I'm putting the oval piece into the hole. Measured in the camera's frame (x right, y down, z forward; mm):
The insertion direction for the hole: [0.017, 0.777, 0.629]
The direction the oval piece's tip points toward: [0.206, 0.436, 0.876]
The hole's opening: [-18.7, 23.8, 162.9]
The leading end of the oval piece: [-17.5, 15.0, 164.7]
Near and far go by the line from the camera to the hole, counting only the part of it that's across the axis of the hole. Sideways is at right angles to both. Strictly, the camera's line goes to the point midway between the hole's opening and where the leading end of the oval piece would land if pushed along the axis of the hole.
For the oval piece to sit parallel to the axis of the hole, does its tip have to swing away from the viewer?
No
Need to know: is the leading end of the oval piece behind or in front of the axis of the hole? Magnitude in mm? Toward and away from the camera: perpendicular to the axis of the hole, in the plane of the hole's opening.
7 mm behind
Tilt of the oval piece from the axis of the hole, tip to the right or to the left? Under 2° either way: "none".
Right
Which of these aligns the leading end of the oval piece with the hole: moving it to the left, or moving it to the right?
Left
